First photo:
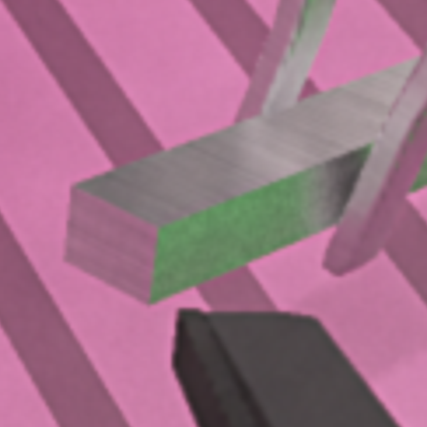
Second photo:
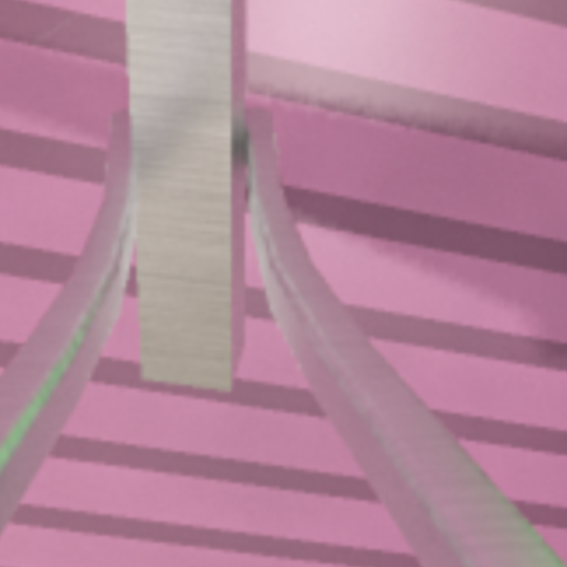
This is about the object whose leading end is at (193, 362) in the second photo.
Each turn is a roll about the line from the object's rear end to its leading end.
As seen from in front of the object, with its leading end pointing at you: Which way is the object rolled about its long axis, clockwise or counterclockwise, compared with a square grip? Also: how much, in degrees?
counterclockwise, 14°
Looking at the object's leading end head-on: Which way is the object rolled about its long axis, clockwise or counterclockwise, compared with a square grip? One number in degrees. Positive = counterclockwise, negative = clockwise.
14
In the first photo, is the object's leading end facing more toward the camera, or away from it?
toward
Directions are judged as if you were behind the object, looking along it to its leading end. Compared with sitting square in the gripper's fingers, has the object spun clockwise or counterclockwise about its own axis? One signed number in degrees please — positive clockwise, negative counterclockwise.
14
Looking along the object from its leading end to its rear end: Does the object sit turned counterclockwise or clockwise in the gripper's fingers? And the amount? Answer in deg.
counterclockwise, 14°
